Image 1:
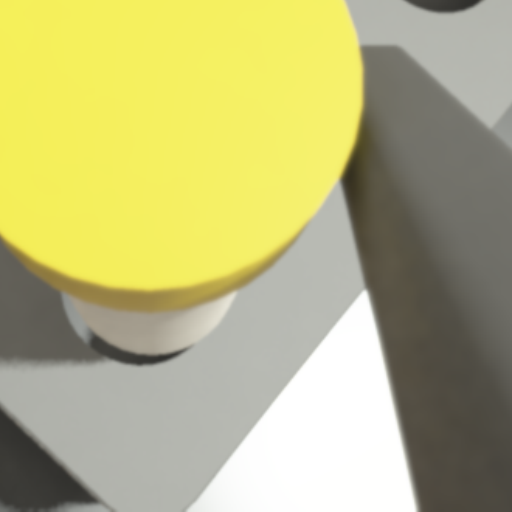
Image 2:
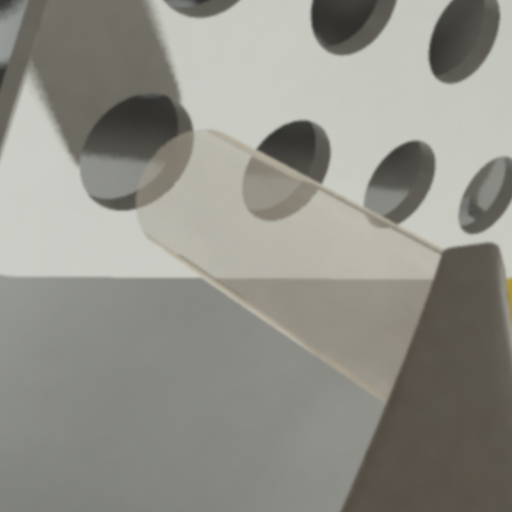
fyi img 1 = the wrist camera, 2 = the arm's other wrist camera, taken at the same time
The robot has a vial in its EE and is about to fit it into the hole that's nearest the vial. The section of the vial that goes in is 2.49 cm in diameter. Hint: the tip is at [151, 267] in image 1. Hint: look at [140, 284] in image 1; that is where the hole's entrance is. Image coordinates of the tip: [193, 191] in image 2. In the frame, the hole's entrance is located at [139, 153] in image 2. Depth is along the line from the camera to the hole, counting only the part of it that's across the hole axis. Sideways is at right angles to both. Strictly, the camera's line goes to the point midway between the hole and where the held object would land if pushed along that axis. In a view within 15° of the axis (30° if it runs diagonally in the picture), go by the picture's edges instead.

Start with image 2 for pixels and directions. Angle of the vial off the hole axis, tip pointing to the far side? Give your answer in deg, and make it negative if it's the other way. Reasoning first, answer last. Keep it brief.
Tip at [193, 191]
50 mm back along its center line: [362, 293]
If it were straight, that would be at [373, 327]
The difference has a component of 25.0 px to the near side
At about 3.34 px/mm, that's 25.0 / 3.34 = 7.5 mm
Its rear end leans asin(7.5 / 50) = 9° that way, so its tip points to the far side
So: 9
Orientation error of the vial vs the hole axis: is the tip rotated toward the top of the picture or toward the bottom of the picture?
Down
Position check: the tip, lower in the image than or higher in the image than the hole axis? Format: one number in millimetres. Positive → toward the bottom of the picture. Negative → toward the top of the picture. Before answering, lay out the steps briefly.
Tip at [193, 191], hole at [139, 153]
Gap along the axis ≈ 18.4 mm
Pushed straight in, it lands at [137, 149]
Its miss has a component of 2.5 px toward the top of the picture
Scale that way ≈ 5.12 px/mm
Offset = 2.5 / 5.12 = 0.5 mm
So: -0.5
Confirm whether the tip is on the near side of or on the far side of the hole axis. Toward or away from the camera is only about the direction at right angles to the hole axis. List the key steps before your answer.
Tip at [193, 191], hole at [139, 153]
Gap along the axis ≈ 18.4 mm
Pushed straight in, it lands at [137, 149]
Its miss has a component of 3.9 px to the near side
Scale that way ≈ 3.92 px/mm
Offset = 3.9 / 3.92 = 1.0 mm
So: Near side
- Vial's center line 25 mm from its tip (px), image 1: [151, 238]
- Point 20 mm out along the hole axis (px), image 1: [161, 266]
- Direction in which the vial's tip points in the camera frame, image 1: [0.02, 0.31, 0.95]
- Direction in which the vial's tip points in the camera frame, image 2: [-0.71, -0.39, 0.59]
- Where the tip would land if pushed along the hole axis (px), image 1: [133, 283]
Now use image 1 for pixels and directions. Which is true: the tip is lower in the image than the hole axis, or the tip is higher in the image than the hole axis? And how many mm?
0.0 mm
